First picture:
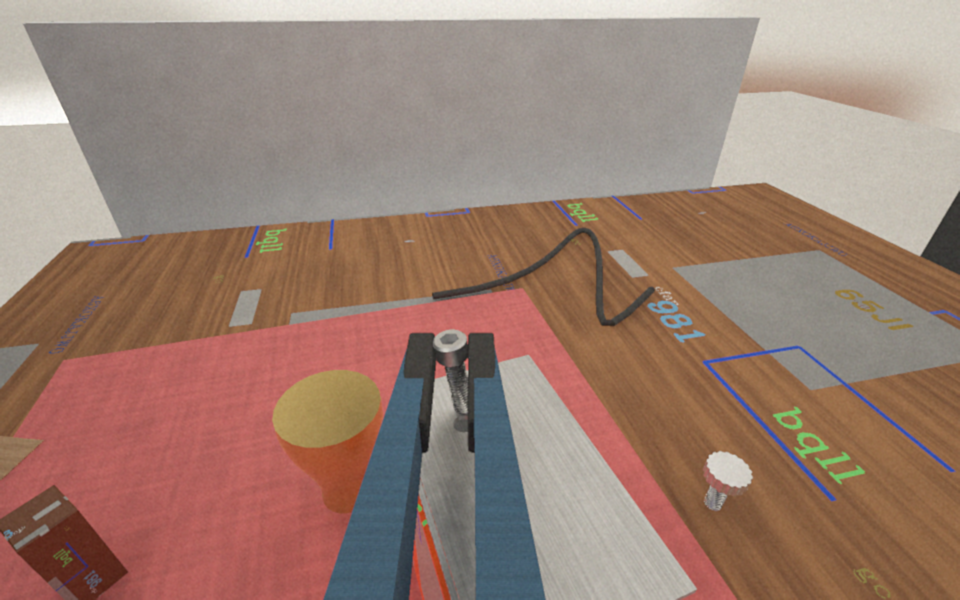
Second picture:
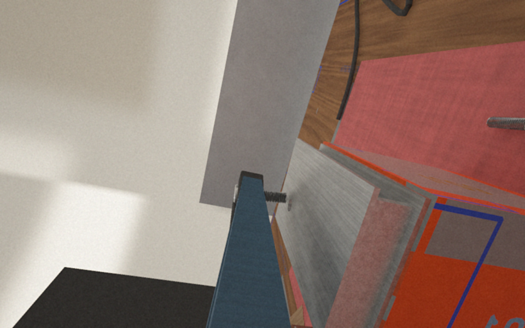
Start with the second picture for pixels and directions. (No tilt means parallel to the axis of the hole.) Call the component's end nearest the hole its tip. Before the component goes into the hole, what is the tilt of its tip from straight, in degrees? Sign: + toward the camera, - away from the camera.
+5°
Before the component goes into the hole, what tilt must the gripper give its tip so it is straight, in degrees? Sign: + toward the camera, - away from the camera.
-5°
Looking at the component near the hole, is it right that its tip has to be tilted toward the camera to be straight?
No
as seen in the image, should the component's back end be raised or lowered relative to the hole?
it should be raised.
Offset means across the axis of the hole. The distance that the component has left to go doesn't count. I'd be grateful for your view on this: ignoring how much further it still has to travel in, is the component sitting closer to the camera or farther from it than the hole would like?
farther
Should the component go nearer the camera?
Yes
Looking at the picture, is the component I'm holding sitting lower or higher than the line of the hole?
higher
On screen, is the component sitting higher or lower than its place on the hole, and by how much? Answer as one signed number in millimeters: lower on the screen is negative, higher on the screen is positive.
+3.2 mm
